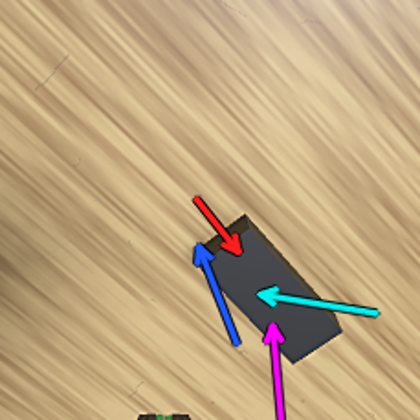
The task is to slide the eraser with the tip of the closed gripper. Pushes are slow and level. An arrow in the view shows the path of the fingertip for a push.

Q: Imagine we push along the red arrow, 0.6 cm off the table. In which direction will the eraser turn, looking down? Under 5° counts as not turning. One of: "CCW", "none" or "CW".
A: none
